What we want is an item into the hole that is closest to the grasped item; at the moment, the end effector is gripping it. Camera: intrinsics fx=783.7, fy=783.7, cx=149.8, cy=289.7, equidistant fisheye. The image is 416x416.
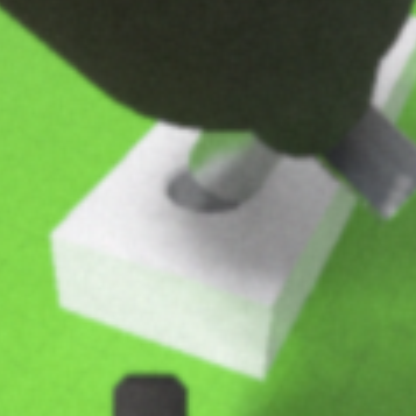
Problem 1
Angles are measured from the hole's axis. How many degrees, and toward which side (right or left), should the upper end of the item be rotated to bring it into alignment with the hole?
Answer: 24° to the left

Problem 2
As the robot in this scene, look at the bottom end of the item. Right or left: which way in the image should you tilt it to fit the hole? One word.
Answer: right

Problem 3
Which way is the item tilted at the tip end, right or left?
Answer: Left

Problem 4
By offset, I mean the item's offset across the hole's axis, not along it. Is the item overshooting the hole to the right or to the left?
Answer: right

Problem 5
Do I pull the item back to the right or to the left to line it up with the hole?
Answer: left

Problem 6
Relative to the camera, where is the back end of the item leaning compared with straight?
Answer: Toward the camera

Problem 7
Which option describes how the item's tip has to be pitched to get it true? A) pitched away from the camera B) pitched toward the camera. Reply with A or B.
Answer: B
